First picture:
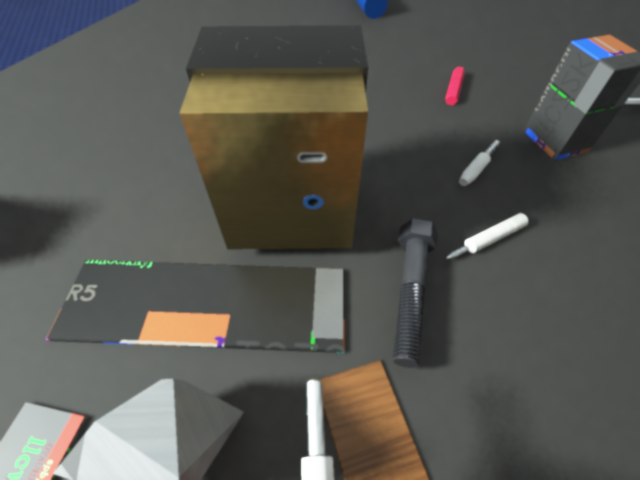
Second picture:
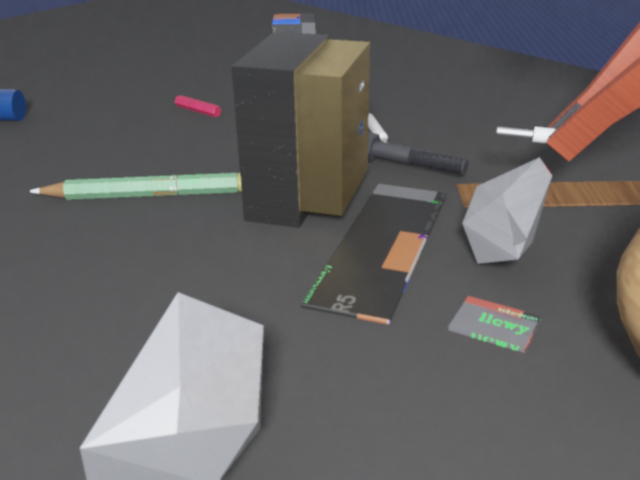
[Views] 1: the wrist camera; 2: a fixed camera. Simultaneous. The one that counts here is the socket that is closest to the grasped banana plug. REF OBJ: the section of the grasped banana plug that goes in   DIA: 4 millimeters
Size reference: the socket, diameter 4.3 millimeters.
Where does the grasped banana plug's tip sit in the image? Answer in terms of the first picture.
[314, 380]
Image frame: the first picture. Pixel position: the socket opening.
[313, 202]
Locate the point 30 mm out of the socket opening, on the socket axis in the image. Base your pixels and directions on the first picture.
[313, 267]
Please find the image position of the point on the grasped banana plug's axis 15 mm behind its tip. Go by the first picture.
[316, 444]
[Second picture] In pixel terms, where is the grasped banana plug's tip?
[496, 130]
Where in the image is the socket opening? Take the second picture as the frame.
[361, 127]
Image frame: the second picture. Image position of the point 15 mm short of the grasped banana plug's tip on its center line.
[527, 133]
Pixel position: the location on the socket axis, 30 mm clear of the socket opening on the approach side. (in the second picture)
[418, 133]
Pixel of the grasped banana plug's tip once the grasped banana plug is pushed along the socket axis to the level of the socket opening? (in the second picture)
[361, 118]
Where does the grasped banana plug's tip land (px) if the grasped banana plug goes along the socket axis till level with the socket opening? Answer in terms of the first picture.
[313, 193]
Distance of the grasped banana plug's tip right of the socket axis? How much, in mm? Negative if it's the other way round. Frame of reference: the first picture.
0.0
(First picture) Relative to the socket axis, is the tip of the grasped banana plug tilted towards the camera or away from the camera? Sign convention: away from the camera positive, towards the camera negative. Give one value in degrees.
-2
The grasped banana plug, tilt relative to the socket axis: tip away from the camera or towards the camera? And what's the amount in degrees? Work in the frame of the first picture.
Towards, 2°
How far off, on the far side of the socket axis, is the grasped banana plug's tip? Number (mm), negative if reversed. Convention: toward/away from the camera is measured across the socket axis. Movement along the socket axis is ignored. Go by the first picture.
-5.0
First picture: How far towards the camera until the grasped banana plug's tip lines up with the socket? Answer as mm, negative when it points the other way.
-5.0
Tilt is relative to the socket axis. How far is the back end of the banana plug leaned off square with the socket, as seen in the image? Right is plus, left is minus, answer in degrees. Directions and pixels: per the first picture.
2°
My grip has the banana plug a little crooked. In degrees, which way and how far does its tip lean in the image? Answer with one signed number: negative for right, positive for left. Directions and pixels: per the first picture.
2°
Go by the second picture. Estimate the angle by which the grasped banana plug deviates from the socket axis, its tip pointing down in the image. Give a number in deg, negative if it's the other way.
-1
